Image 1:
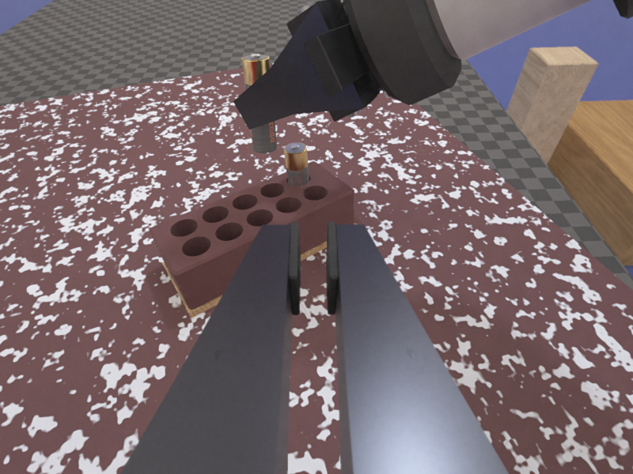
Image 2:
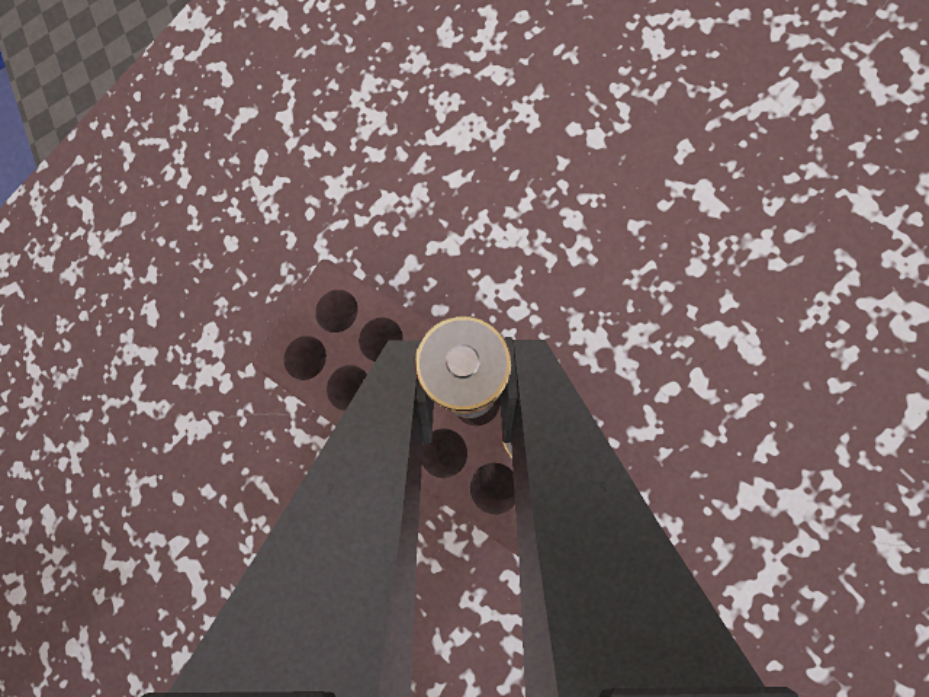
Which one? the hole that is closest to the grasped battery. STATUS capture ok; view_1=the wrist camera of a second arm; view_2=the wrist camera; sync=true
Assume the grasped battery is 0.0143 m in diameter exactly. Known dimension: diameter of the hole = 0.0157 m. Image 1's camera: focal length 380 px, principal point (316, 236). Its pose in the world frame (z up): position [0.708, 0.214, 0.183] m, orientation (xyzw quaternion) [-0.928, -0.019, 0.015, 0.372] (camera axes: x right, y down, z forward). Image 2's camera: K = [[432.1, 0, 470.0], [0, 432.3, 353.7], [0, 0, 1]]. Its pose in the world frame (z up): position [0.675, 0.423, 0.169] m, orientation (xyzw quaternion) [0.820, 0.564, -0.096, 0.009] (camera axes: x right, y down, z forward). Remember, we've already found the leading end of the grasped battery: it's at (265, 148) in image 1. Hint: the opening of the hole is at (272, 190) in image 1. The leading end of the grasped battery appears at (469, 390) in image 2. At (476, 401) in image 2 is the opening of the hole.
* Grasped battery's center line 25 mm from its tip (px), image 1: (260, 106)
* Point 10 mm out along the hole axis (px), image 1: (270, 176)
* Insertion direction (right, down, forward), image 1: [0.06, 0.74, 0.67]
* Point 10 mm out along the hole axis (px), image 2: (472, 399)
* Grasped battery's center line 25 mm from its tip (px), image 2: (467, 380)
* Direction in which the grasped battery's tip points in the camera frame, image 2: [0.02, 0.17, 0.99]
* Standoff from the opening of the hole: 28.7 mm
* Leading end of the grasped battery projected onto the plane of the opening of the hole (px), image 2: (480, 397)
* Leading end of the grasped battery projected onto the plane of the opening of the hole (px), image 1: (271, 188)

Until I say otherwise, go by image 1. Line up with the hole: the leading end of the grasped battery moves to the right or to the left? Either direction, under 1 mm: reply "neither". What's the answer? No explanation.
neither

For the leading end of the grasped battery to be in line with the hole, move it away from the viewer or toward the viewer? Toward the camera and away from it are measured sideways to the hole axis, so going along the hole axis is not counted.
Toward

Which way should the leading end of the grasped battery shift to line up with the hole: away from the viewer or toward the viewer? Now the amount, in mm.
Toward, 1.9 mm

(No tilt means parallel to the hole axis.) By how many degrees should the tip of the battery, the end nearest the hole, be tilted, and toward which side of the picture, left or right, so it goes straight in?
3° to the right

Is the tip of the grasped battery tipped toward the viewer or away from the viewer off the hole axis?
Toward
